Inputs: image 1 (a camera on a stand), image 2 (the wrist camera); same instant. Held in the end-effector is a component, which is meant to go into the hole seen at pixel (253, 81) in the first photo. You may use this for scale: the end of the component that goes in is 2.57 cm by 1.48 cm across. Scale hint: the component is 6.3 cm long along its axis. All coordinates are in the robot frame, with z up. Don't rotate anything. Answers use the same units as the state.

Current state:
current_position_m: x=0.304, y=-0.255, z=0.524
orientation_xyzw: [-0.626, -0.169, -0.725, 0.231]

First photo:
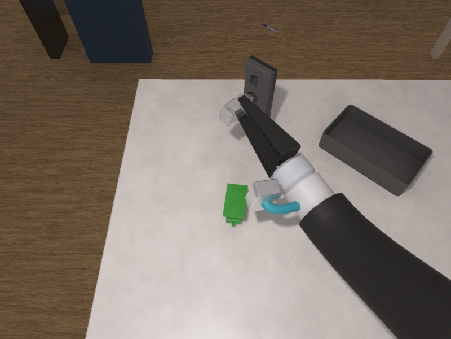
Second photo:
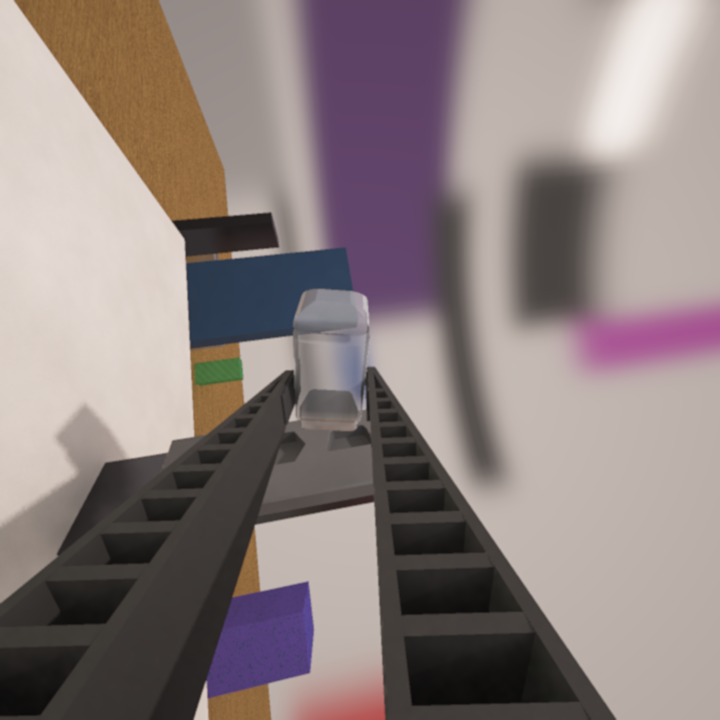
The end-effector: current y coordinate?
-0.255 m
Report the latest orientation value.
[-0.626, -0.169, -0.725, 0.231]
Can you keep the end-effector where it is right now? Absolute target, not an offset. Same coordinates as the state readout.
x=0.304, y=-0.255, z=0.524
